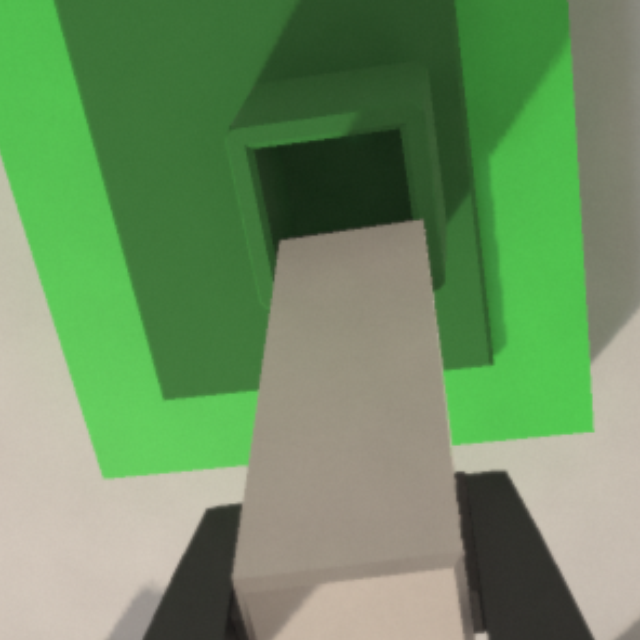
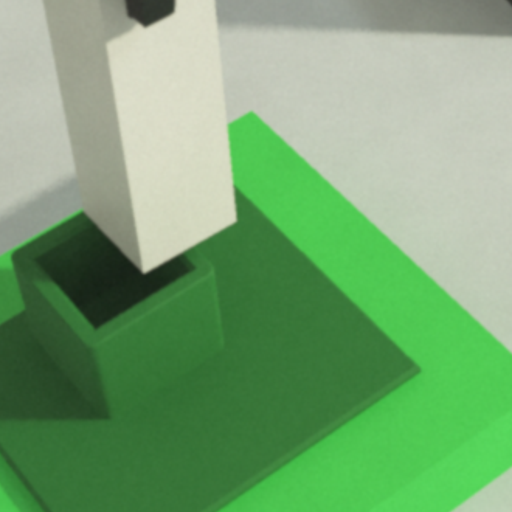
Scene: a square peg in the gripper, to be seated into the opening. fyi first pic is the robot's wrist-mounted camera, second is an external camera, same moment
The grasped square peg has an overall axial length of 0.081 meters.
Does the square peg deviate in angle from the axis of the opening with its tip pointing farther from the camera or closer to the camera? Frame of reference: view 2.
closer
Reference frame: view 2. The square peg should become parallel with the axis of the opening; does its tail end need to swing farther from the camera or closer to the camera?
closer
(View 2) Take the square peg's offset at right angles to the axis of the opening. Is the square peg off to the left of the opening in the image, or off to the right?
It's off to the right.
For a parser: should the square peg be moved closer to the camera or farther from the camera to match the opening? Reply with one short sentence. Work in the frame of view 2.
It should be moved closer to the camera.
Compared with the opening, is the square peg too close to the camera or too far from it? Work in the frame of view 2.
Too far
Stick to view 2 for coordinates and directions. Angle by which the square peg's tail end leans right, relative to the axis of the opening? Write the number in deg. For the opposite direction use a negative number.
1.0
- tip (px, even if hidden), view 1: (362, 292)
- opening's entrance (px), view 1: (337, 212)
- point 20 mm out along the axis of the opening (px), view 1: (325, 262)
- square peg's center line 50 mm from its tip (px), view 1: (363, 475)
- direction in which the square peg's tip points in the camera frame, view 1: [0.00, -0.55, 0.84]
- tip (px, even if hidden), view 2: (159, 219)
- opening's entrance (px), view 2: (111, 261)
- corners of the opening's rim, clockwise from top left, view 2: (33, 255), (127, 201), (190, 267), (94, 326)
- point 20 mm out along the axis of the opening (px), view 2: (96, 194)
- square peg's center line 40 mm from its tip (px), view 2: (137, 63)
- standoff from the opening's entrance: 1.3 mm
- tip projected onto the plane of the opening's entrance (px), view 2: (160, 223)
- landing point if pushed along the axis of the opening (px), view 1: (362, 288)
